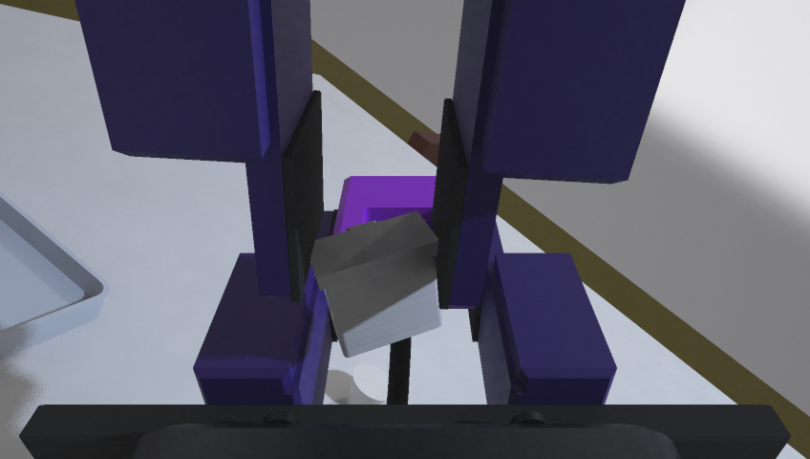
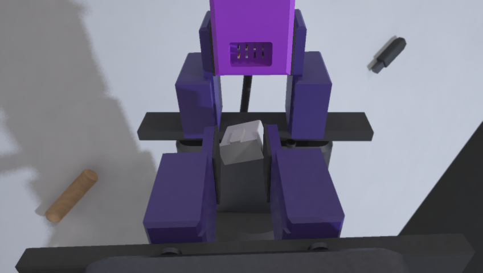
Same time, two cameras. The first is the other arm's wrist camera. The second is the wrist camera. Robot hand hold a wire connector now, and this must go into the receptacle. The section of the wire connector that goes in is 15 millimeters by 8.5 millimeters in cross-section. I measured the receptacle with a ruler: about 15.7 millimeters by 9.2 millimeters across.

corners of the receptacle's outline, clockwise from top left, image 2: [228, 42], [272, 41], [272, 66], [229, 66]
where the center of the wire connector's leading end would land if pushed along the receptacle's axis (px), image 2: [246, 129]
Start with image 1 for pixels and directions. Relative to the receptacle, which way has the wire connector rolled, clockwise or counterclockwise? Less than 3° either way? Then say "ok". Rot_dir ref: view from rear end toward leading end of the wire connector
counterclockwise
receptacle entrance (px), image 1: [401, 218]
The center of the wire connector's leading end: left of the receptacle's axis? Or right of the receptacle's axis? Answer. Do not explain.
left
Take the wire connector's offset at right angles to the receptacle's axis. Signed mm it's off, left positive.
2.6 mm
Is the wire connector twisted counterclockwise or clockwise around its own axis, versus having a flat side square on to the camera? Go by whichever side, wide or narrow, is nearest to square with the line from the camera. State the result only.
counterclockwise
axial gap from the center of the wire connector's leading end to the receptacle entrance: 1.3 mm
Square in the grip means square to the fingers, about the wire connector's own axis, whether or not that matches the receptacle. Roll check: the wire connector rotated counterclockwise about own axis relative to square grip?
yes
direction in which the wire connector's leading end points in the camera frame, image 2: [0.18, -0.56, 0.81]
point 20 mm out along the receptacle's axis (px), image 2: [249, 78]
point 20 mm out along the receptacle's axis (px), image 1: [401, 124]
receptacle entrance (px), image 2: [250, 54]
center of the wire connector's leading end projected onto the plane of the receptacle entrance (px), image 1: [387, 331]
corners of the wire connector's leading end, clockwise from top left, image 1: [332, 323], [424, 293], [445, 326], [345, 360]
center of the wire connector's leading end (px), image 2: [246, 131]
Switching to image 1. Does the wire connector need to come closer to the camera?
No.
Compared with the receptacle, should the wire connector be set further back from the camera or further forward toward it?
Further back
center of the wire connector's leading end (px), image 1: [387, 325]
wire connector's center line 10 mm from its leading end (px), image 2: [242, 145]
